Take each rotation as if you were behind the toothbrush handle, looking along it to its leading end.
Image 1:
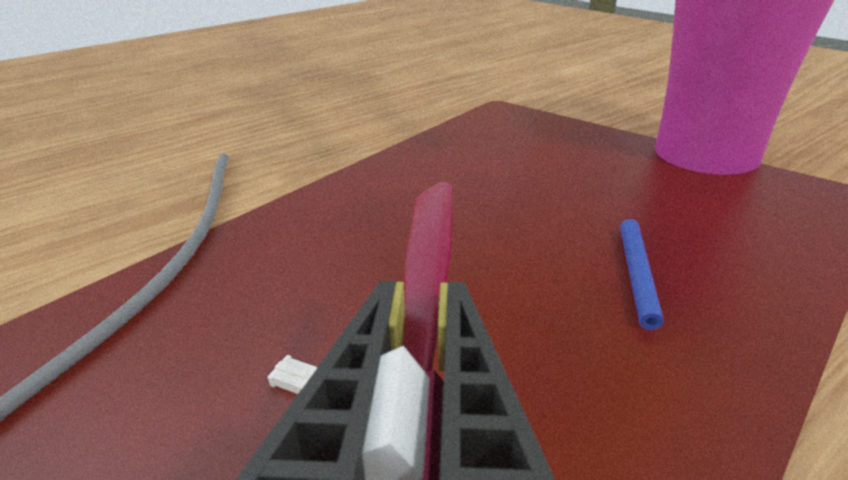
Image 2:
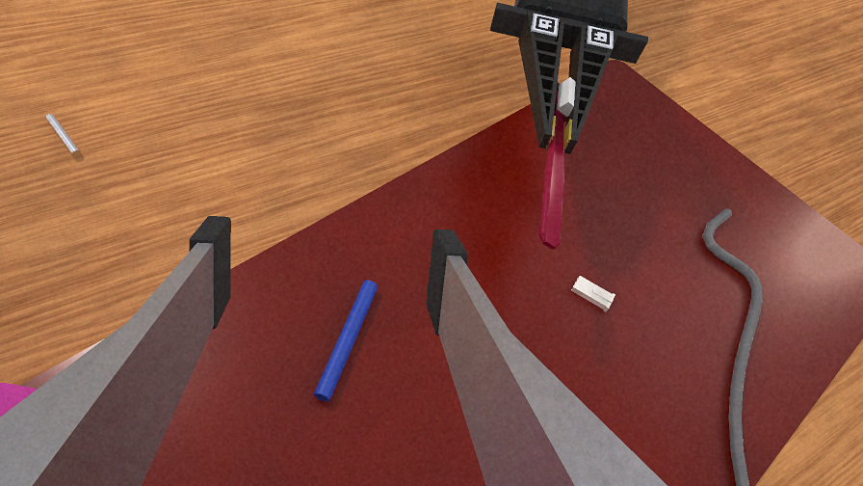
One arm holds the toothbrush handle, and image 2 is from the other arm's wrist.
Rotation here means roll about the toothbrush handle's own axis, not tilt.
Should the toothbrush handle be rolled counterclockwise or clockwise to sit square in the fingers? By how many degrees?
31° clockwise

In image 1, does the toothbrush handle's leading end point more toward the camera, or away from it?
Away
